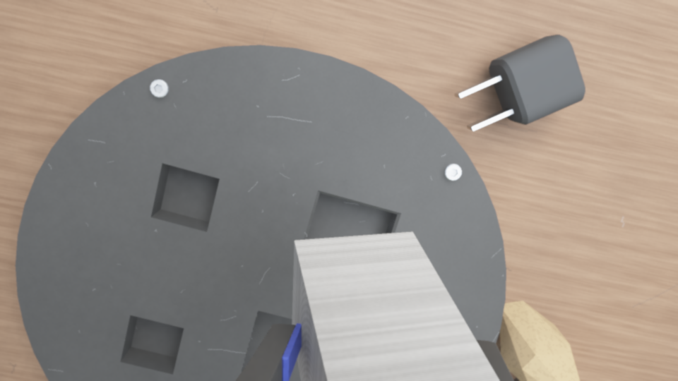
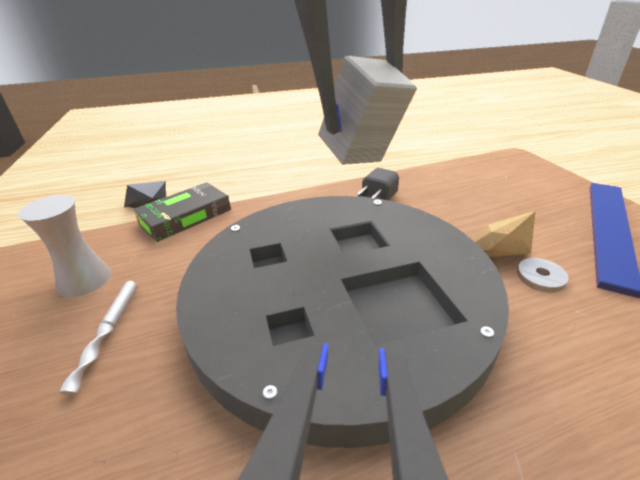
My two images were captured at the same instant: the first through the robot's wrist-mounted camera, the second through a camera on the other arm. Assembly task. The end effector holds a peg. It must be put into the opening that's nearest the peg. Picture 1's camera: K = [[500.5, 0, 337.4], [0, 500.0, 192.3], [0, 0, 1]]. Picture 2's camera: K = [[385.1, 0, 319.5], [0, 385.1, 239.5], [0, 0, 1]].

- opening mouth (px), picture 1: (347, 241)
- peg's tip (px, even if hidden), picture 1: (349, 279)
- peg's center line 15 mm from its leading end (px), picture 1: (364, 323)
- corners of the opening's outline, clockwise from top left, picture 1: (319, 193), (397, 215), (374, 287), (298, 267)
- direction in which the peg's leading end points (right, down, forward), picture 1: [-0.21, -0.51, 0.83]
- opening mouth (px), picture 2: (358, 236)
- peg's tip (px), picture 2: (348, 149)
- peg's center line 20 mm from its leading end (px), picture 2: (361, 119)
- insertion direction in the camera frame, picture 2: [0.03, 0.81, 0.58]
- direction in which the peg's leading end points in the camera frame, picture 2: [-0.30, 0.68, 0.67]
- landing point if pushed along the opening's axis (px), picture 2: (347, 230)
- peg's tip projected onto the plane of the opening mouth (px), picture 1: (342, 215)
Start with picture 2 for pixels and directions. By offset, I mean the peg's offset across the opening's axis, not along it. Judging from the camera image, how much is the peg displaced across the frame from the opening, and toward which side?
7 mm toward the left
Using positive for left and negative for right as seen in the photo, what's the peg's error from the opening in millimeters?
+7 mm
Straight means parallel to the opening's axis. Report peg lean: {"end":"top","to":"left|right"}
{"end":"top","to":"right"}
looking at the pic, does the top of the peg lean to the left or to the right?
right
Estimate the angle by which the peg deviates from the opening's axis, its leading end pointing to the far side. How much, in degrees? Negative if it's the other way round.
8
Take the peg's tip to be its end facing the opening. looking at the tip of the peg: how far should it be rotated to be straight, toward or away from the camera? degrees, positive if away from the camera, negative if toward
-8°
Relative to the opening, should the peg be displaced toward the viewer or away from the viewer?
Toward the viewer
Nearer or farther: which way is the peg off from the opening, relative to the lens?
Farther
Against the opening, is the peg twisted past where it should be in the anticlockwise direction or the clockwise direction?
anticlockwise
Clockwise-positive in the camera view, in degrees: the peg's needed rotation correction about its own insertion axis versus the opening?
14°
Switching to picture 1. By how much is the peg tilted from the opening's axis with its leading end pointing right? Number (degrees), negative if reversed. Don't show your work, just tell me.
-9
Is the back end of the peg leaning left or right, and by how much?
Right, 9°
